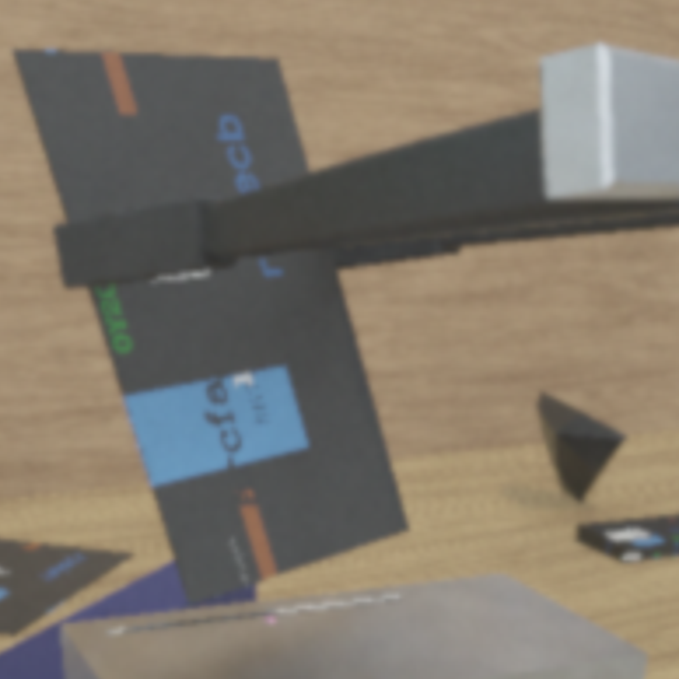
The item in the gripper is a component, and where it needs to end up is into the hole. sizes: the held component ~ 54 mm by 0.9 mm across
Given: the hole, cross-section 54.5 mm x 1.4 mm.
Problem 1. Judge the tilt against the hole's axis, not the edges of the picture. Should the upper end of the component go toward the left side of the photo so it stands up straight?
No

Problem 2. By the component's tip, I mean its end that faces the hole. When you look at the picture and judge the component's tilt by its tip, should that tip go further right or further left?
The tip should go further left.

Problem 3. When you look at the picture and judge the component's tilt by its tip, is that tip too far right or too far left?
The tip is too far right.

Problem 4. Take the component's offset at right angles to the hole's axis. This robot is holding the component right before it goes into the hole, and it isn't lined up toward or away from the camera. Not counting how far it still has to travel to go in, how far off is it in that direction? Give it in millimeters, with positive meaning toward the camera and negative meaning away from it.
-5 mm

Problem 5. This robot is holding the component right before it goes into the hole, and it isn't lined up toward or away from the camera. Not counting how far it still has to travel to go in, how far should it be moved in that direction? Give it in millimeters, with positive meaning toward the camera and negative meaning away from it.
+5 mm

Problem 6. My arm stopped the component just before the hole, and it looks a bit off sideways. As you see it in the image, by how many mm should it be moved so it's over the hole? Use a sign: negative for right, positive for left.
+8 mm

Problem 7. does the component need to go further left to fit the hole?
yes

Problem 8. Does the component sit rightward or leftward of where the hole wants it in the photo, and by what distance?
Rightward, 8 mm

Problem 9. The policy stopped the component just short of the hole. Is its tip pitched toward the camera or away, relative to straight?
Its tip is pitched toward the camera.

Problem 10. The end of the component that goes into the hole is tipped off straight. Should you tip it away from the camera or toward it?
away
